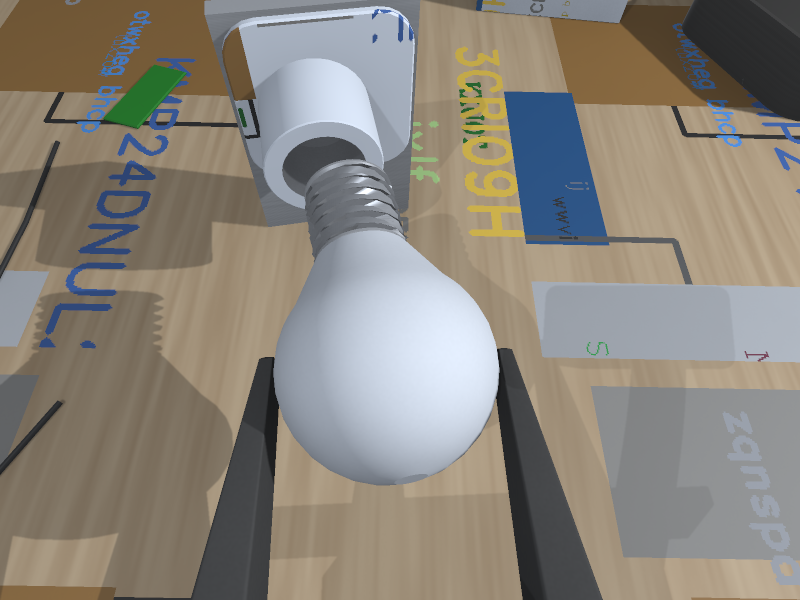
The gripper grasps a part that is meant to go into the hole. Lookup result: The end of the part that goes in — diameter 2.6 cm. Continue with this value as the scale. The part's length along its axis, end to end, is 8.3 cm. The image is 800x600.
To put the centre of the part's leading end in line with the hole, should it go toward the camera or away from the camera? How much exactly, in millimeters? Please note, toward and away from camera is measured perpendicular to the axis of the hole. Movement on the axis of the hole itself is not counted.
away, 9 mm
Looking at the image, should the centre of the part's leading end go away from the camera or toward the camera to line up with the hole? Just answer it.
away
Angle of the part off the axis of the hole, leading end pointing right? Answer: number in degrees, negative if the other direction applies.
-1
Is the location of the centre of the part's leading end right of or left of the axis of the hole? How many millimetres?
right, 6 mm
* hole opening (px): (325, 170)
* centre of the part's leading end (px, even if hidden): (347, 190)
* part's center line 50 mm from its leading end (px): (380, 341)
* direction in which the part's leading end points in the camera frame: [-0.21, -0.84, 0.49]
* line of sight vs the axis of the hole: 44 degrees
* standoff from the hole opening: 18 mm
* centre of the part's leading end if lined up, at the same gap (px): (332, 213)
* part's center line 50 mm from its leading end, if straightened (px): (376, 342)
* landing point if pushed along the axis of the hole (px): (338, 147)
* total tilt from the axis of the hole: 1 degree
